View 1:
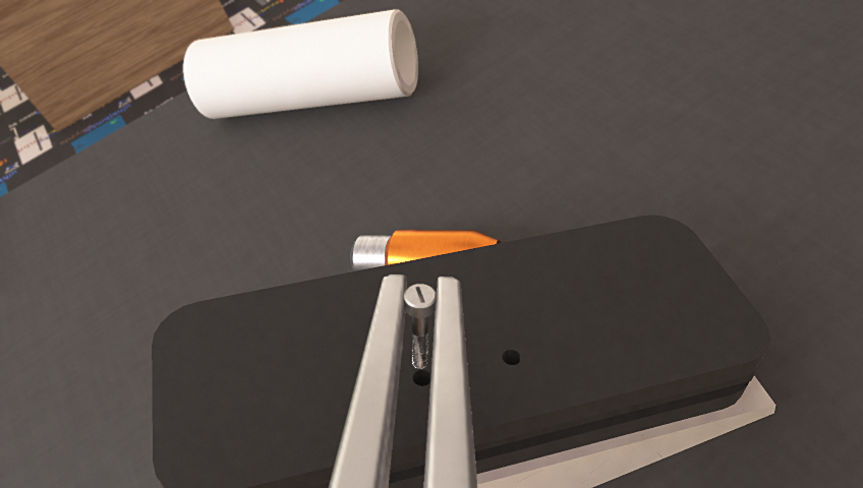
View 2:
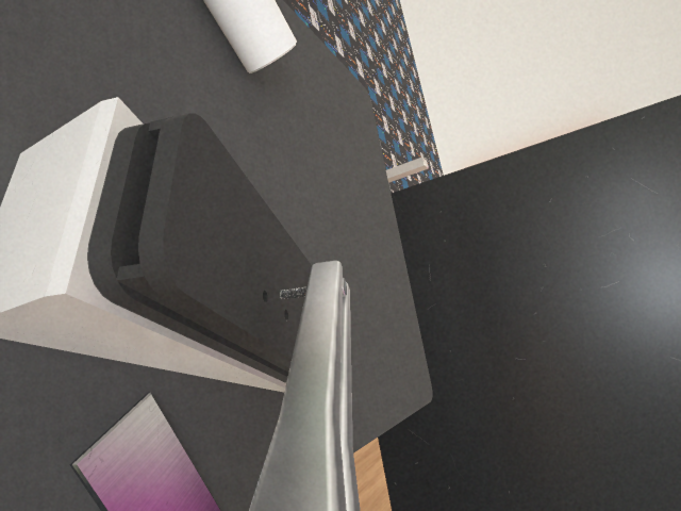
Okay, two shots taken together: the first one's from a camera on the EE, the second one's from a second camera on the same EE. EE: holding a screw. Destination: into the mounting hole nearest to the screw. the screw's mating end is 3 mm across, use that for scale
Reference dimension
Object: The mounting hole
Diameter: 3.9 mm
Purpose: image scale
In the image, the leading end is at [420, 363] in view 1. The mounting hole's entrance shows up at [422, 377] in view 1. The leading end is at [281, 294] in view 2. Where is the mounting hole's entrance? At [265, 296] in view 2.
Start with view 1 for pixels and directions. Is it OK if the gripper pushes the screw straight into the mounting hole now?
Yes. It's lined up and straight, so slide it straight in.
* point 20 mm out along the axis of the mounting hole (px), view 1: [422, 313]
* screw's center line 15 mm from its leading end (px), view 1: [420, 313]
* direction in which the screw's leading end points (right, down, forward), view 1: [-0.02, 0.71, 0.70]
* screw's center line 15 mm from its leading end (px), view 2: [328, 288]
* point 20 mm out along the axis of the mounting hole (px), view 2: [327, 288]
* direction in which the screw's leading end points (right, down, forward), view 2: [-0.97, 0.14, 0.19]
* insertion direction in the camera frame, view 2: [-0.97, 0.14, 0.19]
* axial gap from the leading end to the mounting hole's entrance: 5 mm
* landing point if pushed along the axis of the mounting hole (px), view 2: [264, 296]
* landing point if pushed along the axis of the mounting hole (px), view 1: [420, 379]
